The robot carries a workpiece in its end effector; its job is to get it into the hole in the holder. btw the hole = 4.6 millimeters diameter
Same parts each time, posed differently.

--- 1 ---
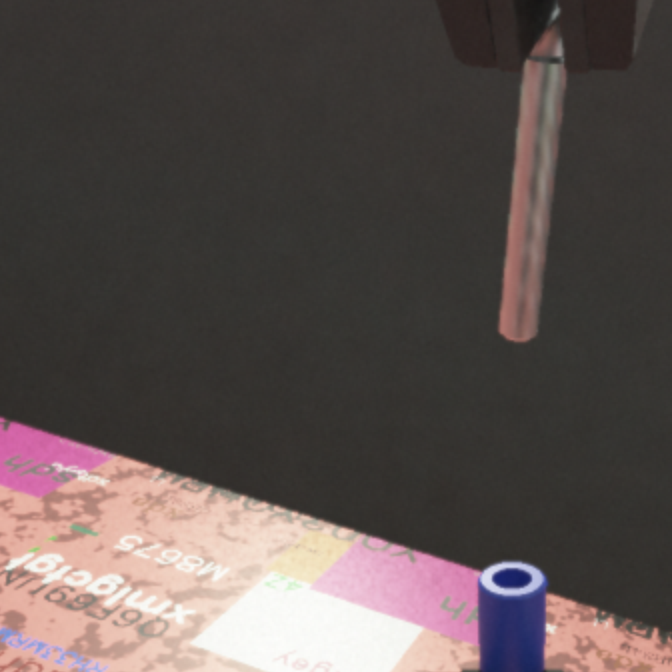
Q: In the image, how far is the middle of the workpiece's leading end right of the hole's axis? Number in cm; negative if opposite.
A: 0.06

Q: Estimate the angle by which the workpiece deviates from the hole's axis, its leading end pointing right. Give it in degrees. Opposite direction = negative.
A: -5

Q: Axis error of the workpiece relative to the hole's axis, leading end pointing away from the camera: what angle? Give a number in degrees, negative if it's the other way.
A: 7

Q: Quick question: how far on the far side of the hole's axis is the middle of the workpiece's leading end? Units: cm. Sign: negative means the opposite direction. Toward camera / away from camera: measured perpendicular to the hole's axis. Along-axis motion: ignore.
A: 0.28

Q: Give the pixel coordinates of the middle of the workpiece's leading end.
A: [517, 334]

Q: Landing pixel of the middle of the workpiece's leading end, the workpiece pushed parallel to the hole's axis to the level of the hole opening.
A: [517, 565]

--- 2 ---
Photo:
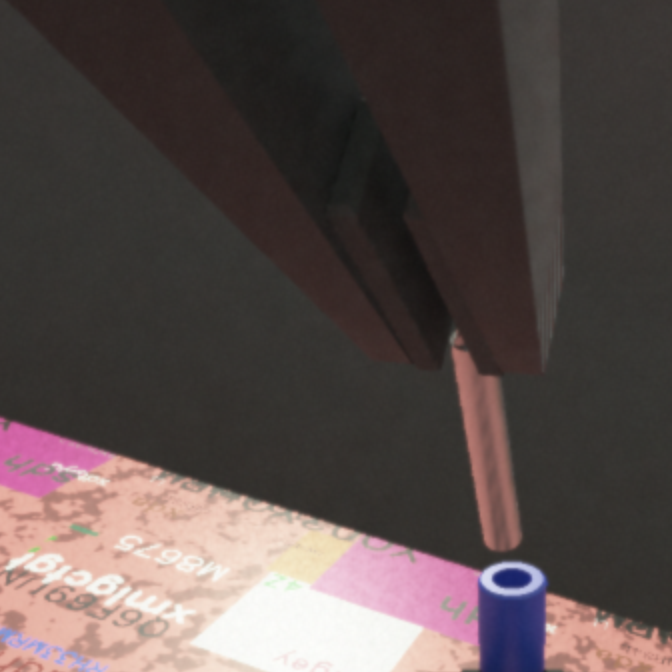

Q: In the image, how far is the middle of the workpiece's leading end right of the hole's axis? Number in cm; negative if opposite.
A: -0.09

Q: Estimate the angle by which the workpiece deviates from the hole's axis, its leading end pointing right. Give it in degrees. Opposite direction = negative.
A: 5

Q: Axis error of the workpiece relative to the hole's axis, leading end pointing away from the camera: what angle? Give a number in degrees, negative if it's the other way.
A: 19

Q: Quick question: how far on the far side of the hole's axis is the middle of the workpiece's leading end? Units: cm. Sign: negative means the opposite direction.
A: -0.35

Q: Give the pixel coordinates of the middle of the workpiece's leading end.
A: [503, 539]

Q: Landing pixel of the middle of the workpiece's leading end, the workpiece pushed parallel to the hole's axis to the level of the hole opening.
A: [503, 595]

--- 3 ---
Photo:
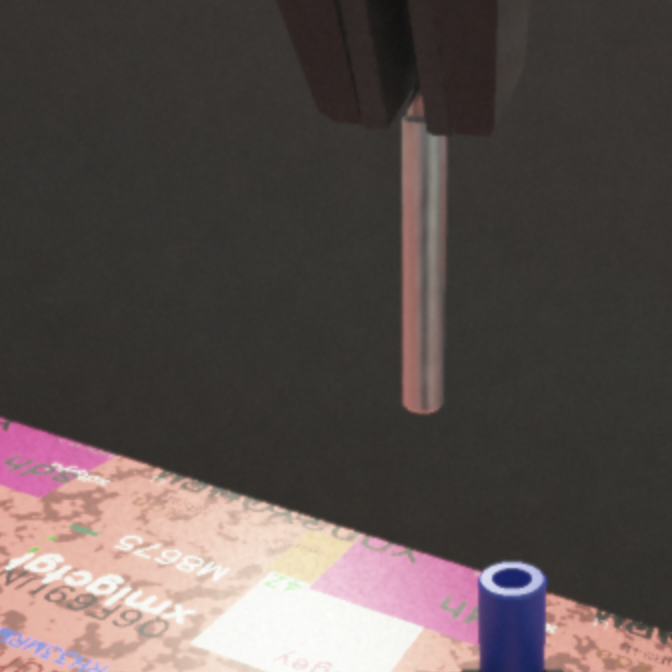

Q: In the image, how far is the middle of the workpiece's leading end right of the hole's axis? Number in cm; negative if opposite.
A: -0.89

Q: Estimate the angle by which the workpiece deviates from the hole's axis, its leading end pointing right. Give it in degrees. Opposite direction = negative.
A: -3

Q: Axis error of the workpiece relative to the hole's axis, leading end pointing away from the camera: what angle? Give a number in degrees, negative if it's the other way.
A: 2

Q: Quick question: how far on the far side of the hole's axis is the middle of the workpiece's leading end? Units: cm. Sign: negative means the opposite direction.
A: -0.49

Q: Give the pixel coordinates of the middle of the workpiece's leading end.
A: [423, 406]

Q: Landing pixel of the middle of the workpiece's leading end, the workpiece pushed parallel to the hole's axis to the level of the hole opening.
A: [431, 604]

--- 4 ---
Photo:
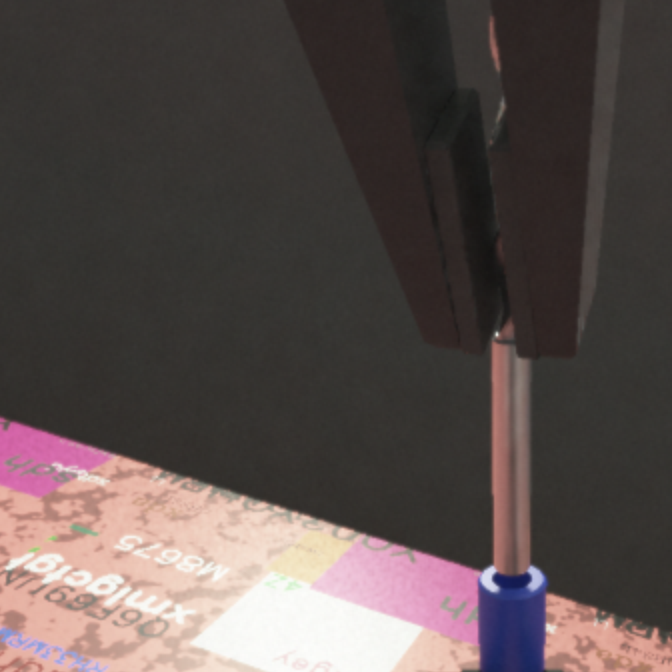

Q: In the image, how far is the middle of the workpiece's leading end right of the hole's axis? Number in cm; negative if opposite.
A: 0.00

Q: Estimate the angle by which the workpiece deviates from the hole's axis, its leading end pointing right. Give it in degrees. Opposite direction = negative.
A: 0

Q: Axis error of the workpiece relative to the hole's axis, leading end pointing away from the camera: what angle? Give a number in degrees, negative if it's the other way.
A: 0

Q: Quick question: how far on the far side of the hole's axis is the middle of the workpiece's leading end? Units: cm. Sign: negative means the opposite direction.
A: 0.00

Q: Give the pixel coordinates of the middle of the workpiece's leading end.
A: [511, 569]

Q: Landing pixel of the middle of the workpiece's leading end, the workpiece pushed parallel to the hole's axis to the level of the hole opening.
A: [511, 578]
